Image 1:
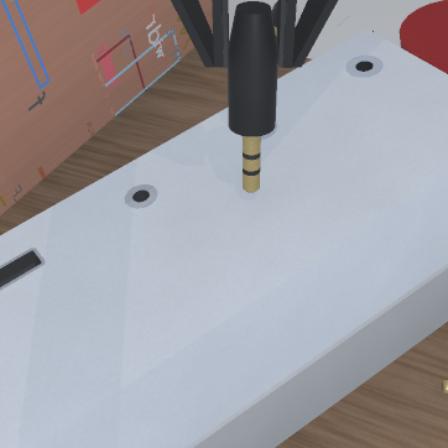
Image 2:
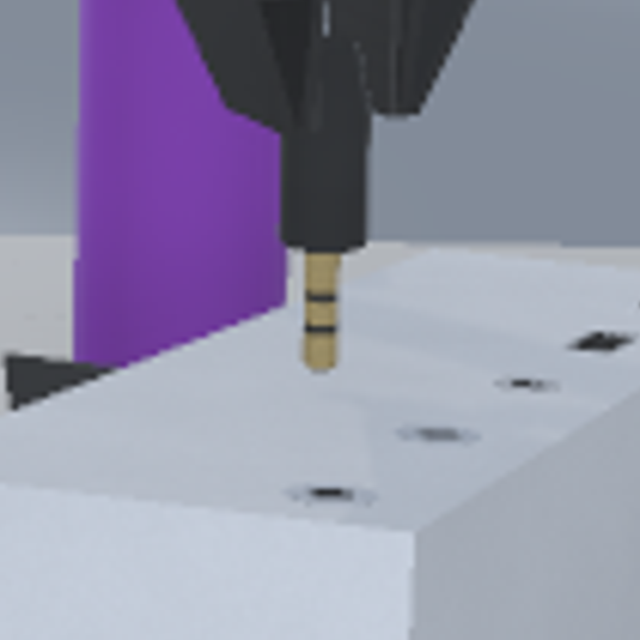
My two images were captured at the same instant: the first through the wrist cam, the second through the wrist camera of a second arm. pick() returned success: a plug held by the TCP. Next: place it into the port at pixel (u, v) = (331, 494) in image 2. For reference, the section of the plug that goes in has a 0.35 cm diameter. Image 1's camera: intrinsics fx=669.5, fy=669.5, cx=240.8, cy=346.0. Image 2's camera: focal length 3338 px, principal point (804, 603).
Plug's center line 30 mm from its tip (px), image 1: (253, 37)
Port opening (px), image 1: (364, 66)
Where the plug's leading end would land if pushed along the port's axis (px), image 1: (252, 199)
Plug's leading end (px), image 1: (250, 189)
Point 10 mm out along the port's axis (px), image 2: (335, 384)

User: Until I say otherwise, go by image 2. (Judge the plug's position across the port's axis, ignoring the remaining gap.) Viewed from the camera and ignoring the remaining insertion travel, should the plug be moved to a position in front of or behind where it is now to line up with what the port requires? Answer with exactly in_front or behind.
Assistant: in_front

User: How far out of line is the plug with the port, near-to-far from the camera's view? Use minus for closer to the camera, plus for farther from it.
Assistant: +48.6 mm
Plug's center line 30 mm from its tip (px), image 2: (326, 86)

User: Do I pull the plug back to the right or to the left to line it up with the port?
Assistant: right

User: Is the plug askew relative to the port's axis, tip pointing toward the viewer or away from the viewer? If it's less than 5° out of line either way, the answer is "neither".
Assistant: Away

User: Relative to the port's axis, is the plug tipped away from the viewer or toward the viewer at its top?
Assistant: Toward
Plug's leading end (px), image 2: (319, 367)
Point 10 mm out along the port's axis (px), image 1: (365, 25)
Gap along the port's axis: 0.0027 m
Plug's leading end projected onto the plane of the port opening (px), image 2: (318, 392)
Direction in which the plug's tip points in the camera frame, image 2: [-0.09, 0.90, 0.44]
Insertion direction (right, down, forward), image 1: [0.13, 0.56, 0.82]
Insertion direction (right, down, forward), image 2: [-0.07, 0.97, 0.24]
